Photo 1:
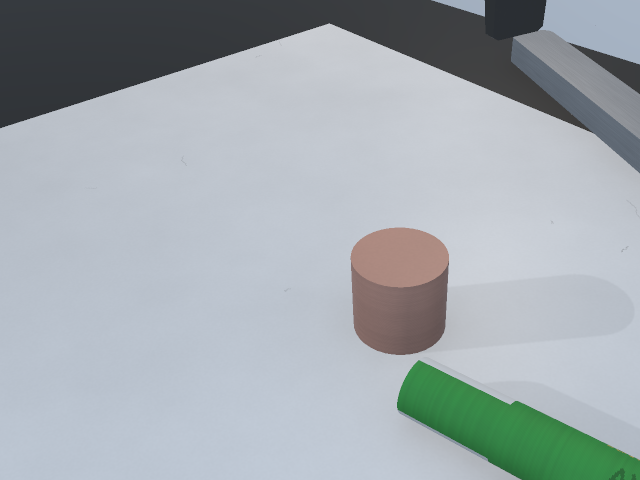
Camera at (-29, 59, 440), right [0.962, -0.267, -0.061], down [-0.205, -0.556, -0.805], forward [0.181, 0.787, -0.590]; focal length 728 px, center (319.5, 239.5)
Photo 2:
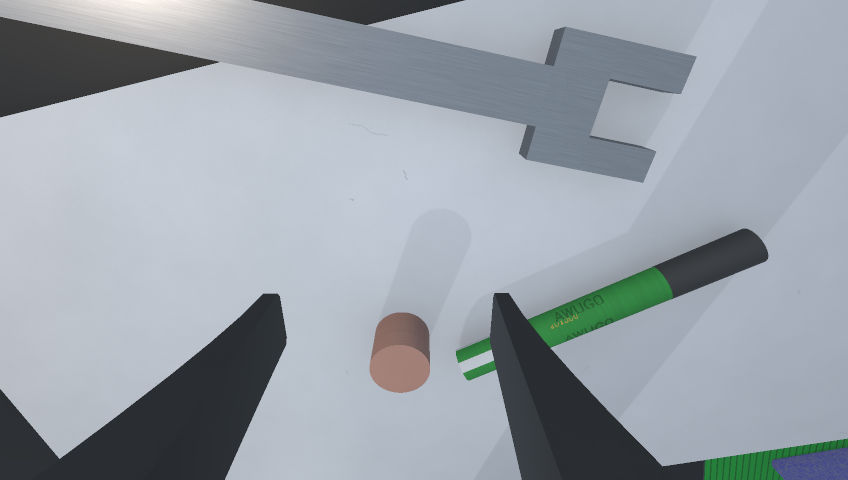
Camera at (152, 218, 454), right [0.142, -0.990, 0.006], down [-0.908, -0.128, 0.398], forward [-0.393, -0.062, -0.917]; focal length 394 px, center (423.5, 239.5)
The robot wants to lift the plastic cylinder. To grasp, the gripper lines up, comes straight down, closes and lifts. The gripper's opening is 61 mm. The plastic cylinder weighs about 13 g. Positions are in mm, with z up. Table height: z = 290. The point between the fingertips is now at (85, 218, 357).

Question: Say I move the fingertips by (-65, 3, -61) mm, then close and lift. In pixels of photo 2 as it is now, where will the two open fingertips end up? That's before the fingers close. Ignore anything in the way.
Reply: (317, 354) and (439, 354)

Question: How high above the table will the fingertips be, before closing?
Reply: 6 mm

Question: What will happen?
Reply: It's held firmly, and lifts cleanly.

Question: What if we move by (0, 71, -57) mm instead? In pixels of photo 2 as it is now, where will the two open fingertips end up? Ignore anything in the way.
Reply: (155, 218) and (302, 218)

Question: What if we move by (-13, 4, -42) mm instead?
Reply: (307, 281) and (459, 281)
